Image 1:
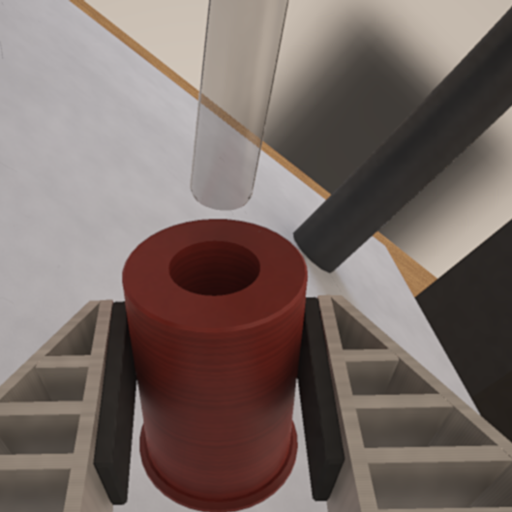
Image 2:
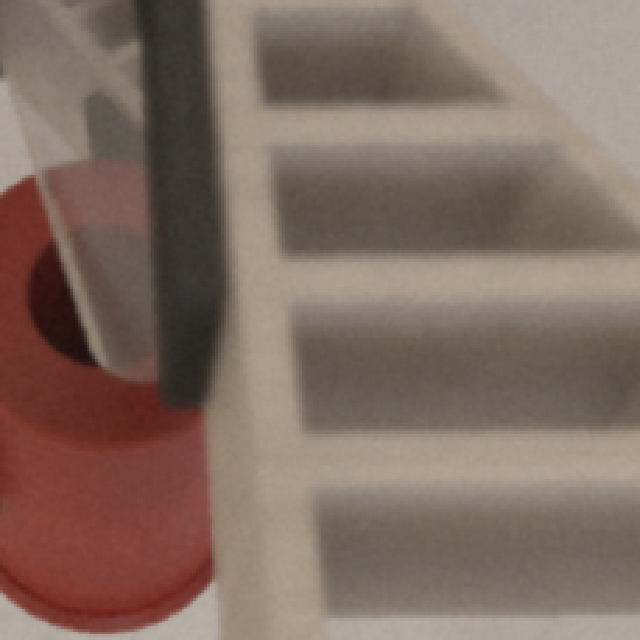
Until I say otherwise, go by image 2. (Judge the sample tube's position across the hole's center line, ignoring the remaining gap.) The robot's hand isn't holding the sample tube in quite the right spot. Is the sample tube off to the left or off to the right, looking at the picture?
It's off to the right.
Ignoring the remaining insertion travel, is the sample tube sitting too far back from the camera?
No.
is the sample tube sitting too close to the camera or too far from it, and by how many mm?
too close to the camera, 6.5 mm
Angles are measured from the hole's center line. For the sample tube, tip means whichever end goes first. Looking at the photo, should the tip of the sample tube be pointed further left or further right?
It should be pointed further left.
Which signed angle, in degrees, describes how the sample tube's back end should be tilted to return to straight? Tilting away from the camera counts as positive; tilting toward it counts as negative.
+2°
